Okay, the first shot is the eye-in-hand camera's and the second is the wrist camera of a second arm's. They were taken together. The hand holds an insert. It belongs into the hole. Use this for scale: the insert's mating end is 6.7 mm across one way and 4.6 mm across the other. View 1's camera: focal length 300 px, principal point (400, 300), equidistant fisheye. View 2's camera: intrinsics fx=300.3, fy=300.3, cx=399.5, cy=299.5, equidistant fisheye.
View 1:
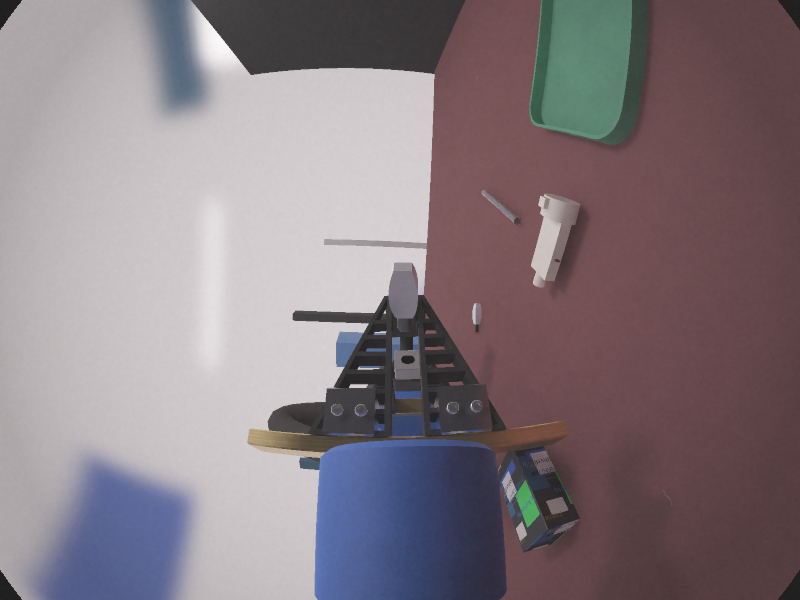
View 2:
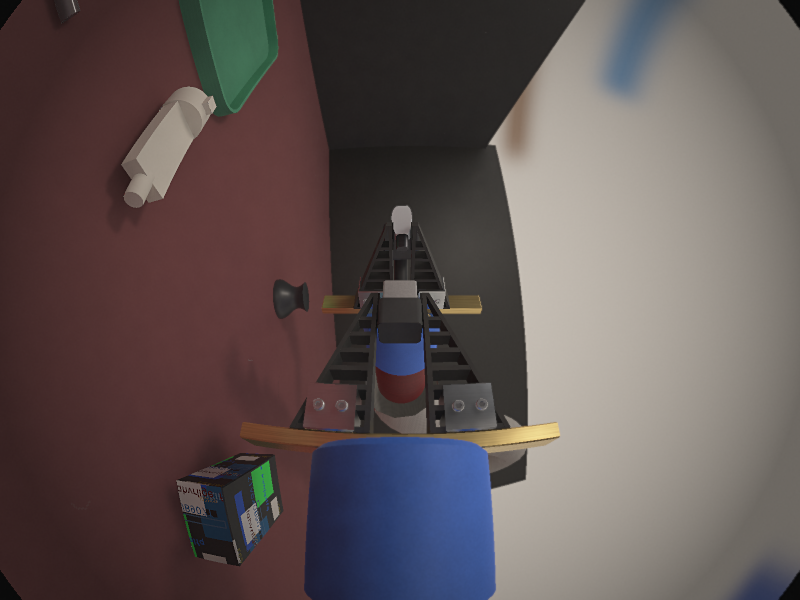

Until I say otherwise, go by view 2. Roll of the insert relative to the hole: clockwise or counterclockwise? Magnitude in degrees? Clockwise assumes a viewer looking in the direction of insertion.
Clockwise, 4 degrees
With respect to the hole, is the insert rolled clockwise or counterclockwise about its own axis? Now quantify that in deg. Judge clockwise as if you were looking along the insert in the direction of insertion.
Clockwise, 4 degrees
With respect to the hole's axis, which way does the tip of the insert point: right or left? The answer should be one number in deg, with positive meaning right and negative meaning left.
0
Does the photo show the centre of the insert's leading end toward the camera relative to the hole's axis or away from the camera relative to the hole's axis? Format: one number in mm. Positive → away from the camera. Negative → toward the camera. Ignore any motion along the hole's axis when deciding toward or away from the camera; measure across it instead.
0.9
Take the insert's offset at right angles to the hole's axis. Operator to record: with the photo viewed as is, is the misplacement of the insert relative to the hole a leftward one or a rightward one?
Rightward
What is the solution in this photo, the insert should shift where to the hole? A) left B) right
A
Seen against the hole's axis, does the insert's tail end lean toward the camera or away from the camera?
Toward
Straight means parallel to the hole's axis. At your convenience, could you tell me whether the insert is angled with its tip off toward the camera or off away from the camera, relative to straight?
Away
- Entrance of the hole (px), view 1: (408, 359)
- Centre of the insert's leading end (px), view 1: (405, 328)
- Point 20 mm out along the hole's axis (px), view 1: (407, 338)
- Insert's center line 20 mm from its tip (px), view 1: (403, 297)
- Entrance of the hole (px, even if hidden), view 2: (399, 289)
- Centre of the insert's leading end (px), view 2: (402, 249)
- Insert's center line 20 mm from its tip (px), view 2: (402, 225)
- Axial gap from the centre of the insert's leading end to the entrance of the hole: 28.7 mm
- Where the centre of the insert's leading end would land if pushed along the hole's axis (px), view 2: (402, 290)
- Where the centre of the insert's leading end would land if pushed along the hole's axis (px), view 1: (405, 360)
